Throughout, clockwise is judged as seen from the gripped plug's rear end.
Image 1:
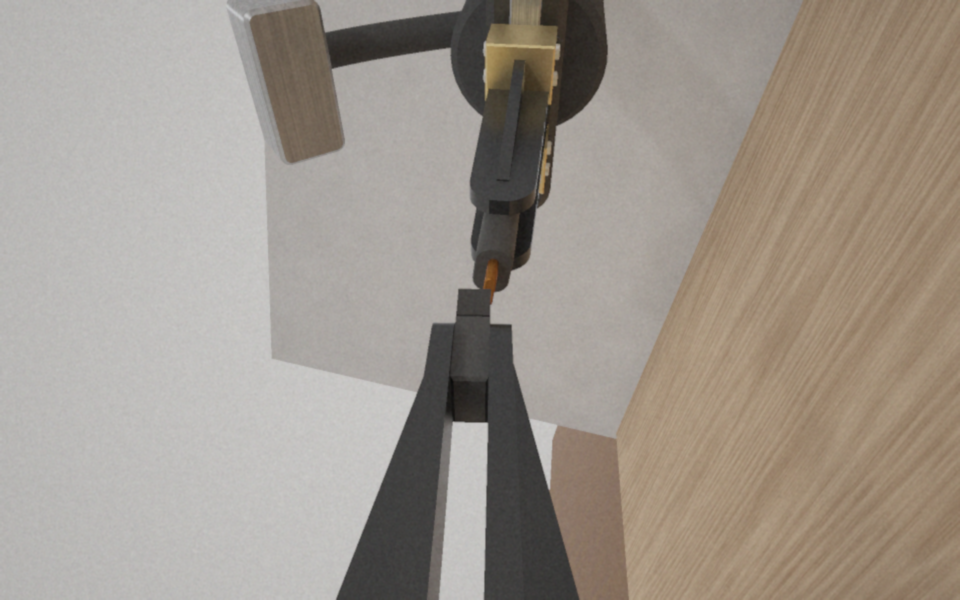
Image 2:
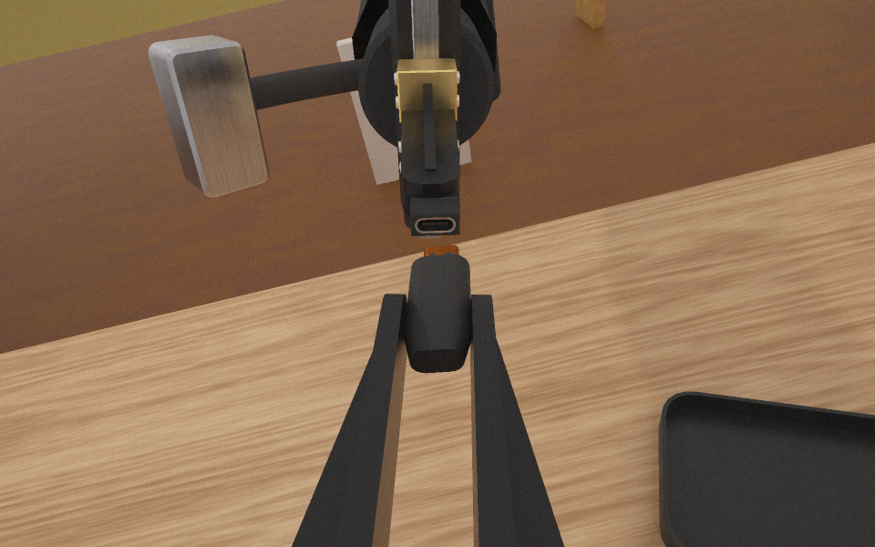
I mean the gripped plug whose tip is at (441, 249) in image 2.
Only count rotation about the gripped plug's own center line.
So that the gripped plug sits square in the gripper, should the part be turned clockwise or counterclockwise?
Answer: Clockwise
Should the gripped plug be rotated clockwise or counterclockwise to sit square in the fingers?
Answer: Clockwise
